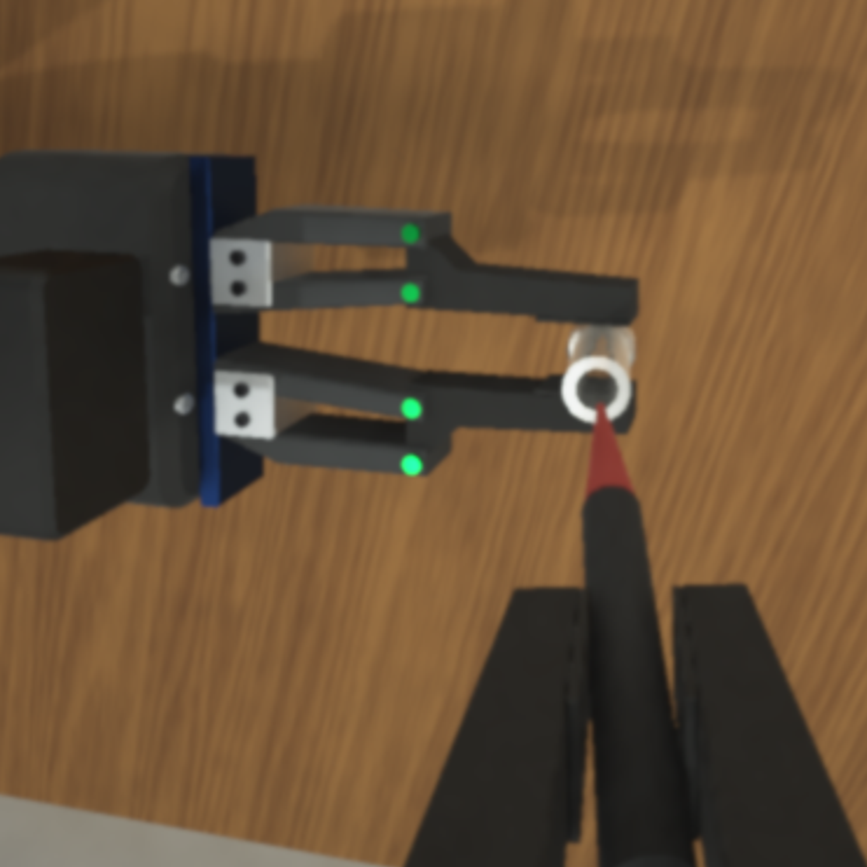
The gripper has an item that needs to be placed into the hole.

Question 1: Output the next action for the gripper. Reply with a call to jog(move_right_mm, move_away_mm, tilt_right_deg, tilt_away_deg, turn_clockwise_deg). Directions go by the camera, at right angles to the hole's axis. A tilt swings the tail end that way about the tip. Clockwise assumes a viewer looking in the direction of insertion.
jog(-1.1, 2.5, -6, -11, 0)
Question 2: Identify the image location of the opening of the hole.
(596, 389)
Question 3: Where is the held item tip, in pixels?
(600, 407)
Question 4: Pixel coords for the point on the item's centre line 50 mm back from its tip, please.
(621, 607)
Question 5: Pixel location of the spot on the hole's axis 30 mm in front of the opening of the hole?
(590, 443)
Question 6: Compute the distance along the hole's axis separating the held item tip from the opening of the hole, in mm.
18.0 mm
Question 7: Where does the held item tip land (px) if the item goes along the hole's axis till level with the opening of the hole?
(603, 378)
